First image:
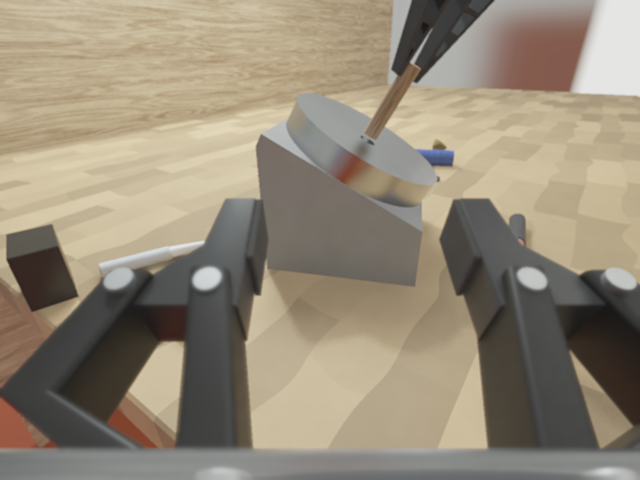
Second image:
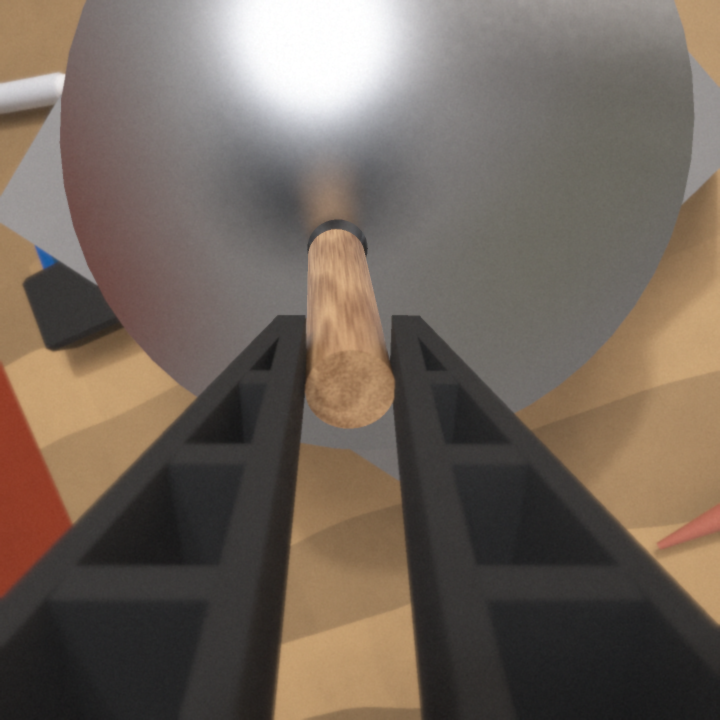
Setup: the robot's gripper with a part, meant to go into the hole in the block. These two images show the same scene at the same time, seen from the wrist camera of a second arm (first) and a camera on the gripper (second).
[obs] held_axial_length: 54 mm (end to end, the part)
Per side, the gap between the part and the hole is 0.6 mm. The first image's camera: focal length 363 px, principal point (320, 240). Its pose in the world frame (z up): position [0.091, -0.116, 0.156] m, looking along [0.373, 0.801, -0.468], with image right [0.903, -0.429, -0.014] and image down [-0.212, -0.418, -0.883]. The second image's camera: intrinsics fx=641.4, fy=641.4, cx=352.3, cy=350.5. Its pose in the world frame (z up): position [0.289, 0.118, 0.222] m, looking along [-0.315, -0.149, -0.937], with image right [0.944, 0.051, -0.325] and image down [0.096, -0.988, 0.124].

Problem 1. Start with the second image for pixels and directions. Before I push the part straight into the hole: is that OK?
Yes. It's lined up and straight, so slide it straight in.
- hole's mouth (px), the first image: (367, 140)
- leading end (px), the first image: (370, 135)
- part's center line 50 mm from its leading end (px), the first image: (409, 70)
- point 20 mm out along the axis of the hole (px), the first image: (382, 116)
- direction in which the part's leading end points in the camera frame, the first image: [-0.46, 0.73, 0.51]
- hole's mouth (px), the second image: (337, 249)
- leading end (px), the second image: (336, 257)
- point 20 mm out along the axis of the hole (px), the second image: (341, 282)
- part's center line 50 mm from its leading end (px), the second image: (348, 373)
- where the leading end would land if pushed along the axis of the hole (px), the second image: (335, 250)
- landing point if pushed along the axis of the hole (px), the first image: (367, 140)
